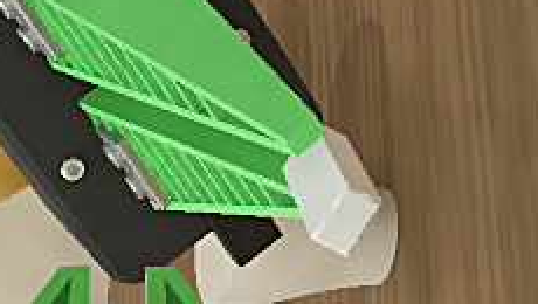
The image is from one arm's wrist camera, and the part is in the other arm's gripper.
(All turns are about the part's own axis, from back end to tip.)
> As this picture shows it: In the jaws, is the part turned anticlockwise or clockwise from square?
anticlockwise

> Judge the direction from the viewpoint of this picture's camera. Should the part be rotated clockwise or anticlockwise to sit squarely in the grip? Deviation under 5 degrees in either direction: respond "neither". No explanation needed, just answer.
clockwise

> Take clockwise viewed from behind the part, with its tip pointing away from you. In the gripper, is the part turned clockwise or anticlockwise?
clockwise

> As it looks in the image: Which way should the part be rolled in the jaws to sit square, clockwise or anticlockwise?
clockwise
